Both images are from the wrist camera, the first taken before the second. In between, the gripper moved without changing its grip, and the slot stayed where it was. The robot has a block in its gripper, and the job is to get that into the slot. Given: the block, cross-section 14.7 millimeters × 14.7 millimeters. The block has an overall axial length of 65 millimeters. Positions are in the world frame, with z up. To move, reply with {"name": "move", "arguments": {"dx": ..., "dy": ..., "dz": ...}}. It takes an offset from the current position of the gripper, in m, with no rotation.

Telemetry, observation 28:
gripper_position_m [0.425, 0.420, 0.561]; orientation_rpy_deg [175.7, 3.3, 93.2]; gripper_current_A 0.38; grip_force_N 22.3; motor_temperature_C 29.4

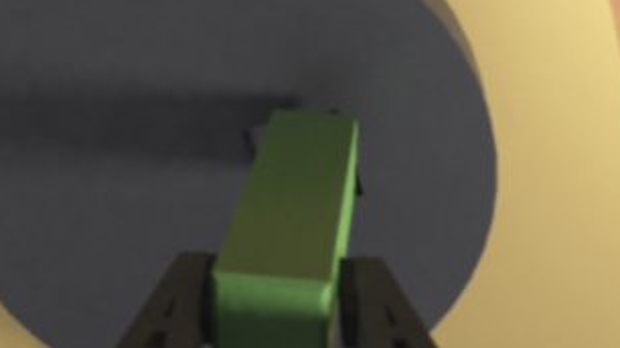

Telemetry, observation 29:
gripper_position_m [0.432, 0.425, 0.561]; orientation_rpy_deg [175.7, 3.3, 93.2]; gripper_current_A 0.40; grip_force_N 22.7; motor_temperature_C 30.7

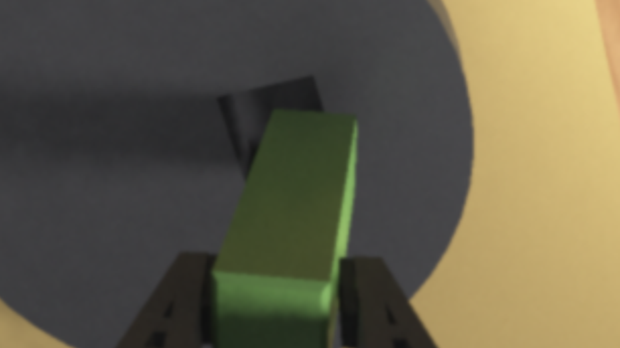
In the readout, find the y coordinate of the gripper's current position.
0.425 m
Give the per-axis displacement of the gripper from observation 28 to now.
[0.007, 0.005, 0.000]
